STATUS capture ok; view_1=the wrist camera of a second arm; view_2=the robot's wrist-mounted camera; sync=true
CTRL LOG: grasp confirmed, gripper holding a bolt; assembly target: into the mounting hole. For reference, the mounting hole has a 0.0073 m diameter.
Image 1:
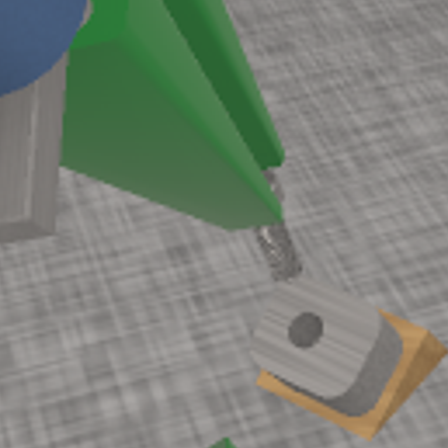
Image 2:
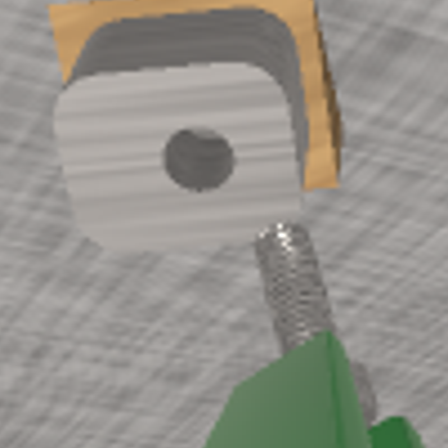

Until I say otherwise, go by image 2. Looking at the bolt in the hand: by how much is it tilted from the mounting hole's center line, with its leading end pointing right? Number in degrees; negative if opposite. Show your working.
Leading end at (281, 239)
10 mm back along its center line: (303, 320)
If it were straight, that would be at (274, 290)
The difference has a component of 35.7 px right
At about 10.37 px/mm, that's 35.7 / 10.37 = 3.4 mm
Its back end leans asin(3.4 / 10) = 20° that way, so its leading end points left
Answer: -20

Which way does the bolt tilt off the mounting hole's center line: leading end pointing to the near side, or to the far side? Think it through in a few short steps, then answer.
Leading end at (281, 239)
10 mm back along its center line: (303, 320)
If it were straight, that would be at (274, 290)
The difference has a component of 30.2 px to the far side
At about 8.86 px/mm, that's 30.2 / 8.86 = 3.4 mm
Its back end leans asin(3.4 / 10) = 20° that way, so its leading end points to the near side
Answer: Near side

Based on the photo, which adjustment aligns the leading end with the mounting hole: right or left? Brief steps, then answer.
Leading end at (281, 239), mounting hole at (198, 159)
Gap along the axis ≈ 3.5 mm
Pushed straight in, it lands at (283, 223)
Its miss has a component of 95.5 px right
Scale that way ≈ 9.82 px/mm
Offset = 95.5 / 9.82 = 9.7 mm
Answer: Left

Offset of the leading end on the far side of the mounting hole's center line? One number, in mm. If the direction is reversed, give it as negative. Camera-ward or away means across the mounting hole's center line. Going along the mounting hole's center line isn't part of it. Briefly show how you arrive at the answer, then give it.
Image 2: leading end at (281, 239), mounting hole at (198, 159)
Image 1: leading end at (287, 273), mounting hole at (305, 330)
Let g be the gap along the axis, d the offset away from image 2's camera, and s the offset to the right in image 2
s ≈ 9.7 mm
In image 2 it looks 5.7 mm out along the axis: 0.46 g + 0.89 d - 0.06 s = 5.7
In image 1 it looks -6.0 mm across the axis (down is positive): -1.0 d - 0.06 s = -6.0
Solving: g = 3.2 mm, d = 5.4 mm
Answer: 5.4

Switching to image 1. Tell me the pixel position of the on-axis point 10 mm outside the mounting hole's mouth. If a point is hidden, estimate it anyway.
(287, 314)

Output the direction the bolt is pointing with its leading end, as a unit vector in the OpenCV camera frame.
[0.29, 0.73, 0.62]

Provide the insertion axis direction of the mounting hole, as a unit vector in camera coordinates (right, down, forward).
[0.36, 0.30, 0.88]

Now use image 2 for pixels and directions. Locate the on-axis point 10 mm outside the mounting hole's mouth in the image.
(186, 206)

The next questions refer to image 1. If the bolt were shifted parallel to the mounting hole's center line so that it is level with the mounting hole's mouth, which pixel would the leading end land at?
(293, 279)
